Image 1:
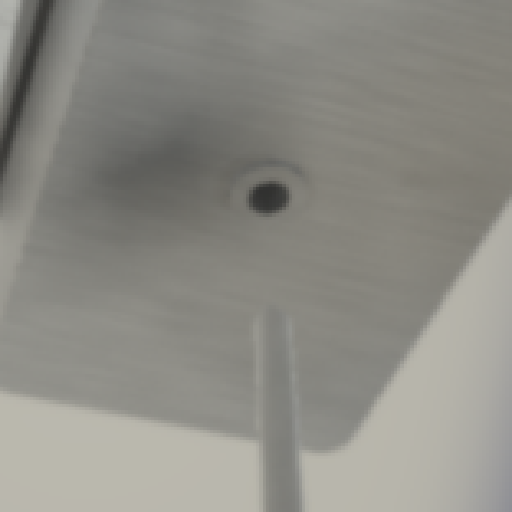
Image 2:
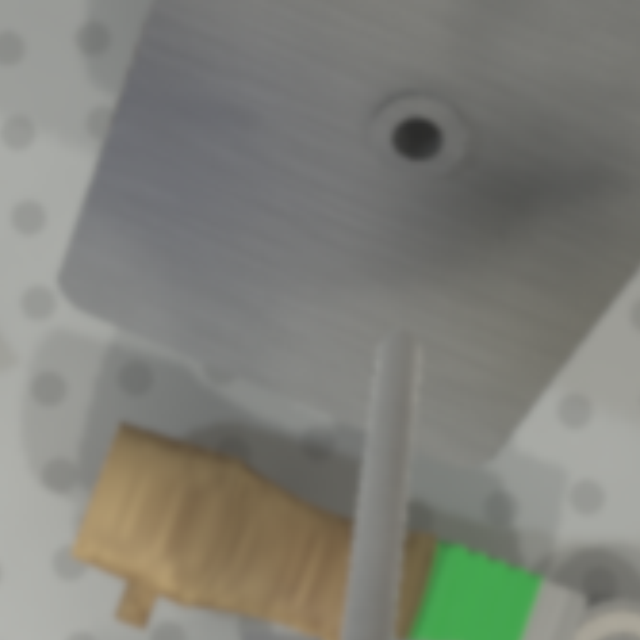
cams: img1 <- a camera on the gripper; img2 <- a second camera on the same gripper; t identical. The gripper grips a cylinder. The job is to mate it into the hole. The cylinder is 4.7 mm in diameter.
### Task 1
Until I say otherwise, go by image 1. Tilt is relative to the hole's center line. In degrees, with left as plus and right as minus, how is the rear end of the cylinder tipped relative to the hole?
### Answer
+4°

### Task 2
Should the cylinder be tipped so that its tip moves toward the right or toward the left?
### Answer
Its tip should move toward the left.

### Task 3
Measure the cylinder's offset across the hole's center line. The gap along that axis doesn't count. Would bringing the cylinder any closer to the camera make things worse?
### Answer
Yes

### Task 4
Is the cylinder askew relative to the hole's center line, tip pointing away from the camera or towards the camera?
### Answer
away

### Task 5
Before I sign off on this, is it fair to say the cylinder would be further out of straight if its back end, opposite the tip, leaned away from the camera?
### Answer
No
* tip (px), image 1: [272, 309]
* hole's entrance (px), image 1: [268, 198]
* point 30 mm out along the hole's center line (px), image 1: [292, 336]
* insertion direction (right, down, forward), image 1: [0.00, -0.70, 0.72]
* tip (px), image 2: [401, 332]
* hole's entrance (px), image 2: [417, 139]
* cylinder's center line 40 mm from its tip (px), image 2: [367, 635]
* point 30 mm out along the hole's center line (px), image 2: [378, 295]
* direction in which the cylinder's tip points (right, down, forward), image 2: [0.22, -0.71, 0.67]
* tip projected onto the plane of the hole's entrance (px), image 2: [437, 175]
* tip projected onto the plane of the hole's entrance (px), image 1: [250, 172]

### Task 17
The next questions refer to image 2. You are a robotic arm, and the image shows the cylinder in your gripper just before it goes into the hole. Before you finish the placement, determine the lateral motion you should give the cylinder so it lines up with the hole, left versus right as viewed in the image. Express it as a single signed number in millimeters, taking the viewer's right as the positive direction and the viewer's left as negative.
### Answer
-3.4 mm

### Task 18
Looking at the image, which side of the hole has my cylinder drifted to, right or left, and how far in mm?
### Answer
Right, 3.4 mm

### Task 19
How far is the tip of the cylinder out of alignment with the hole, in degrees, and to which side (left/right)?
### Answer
4 degrees, left
